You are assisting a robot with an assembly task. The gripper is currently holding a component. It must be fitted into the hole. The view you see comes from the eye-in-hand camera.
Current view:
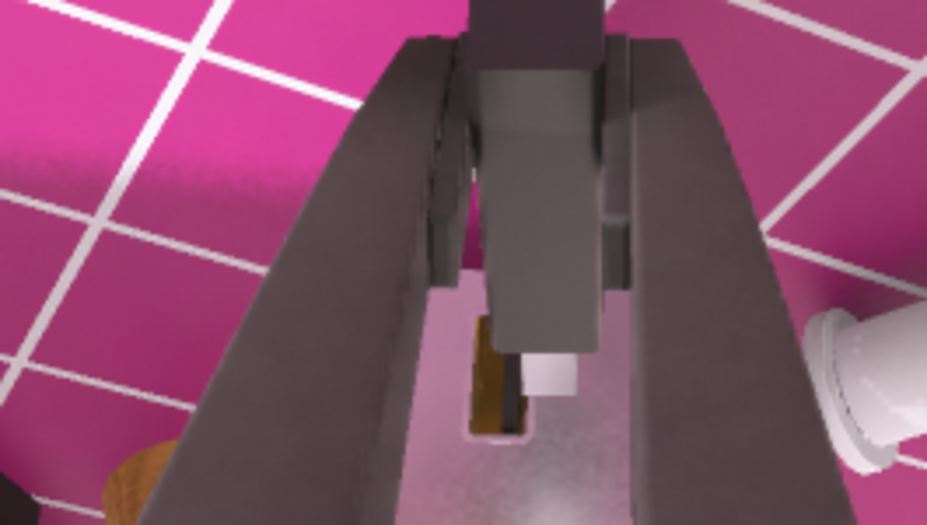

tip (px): (551, 334)
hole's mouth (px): (500, 374)
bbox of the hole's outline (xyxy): [468, 315, 531, 437]
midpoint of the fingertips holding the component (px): (544, 63)
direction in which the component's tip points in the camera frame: [-0.01, 0.60, 0.80]
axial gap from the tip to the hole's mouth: 9.0 mm
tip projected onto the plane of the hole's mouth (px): (552, 390)

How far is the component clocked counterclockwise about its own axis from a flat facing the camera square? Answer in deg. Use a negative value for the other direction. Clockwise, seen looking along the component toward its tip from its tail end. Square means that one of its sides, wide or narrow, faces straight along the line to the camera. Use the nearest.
-3

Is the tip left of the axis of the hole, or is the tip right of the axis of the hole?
right

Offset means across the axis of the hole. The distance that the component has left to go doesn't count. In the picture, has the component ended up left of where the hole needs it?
No

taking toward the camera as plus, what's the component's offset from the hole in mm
+1.8 mm

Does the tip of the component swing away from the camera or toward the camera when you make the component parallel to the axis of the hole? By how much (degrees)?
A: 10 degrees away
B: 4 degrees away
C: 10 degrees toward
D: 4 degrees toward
D

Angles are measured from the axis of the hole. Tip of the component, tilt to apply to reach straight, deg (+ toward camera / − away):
4°
